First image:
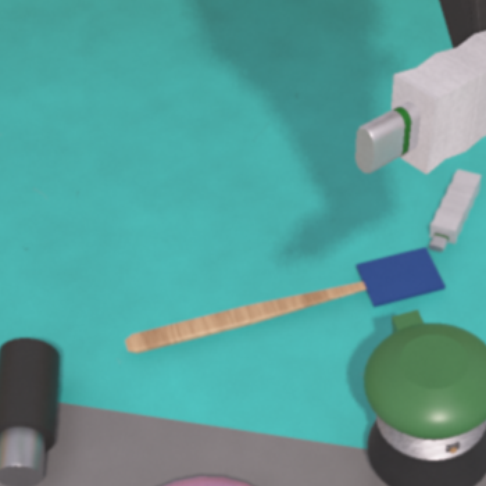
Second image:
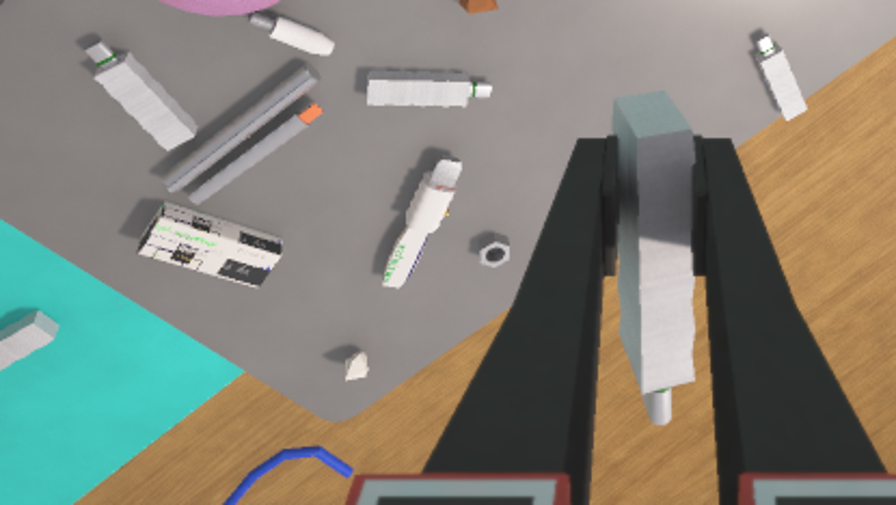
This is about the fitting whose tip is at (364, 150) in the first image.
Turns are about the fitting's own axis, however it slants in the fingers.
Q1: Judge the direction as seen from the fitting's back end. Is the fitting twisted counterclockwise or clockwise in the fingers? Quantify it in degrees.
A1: Counterclockwise, 17°
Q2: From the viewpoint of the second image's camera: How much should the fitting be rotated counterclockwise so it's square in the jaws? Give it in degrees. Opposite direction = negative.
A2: -17
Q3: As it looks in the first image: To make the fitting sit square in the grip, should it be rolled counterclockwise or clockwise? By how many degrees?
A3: Counterclockwise, 17°
